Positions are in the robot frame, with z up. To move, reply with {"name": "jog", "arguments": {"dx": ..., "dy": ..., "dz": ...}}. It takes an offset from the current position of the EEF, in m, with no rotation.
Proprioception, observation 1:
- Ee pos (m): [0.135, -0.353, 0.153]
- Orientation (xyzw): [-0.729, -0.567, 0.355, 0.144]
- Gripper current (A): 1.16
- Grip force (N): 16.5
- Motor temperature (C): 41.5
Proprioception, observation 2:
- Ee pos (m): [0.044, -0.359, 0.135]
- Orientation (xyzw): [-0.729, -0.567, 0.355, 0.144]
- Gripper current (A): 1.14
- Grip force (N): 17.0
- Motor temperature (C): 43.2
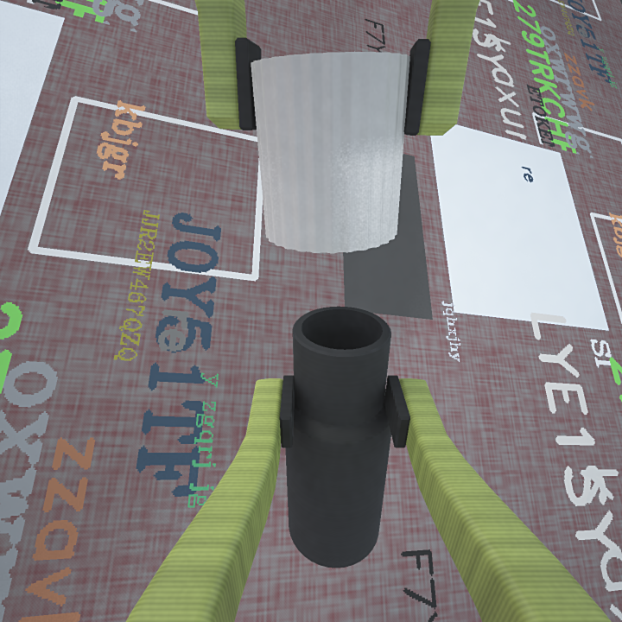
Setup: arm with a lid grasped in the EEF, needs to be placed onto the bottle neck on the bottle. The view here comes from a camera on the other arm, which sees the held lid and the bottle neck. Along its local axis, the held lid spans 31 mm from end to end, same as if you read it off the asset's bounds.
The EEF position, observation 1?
[0.135, -0.353, 0.153]
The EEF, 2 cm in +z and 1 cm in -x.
{"name": "jog", "arguments": {"dx": -0.010, "dy": 0.000, "dz": 0.020}}
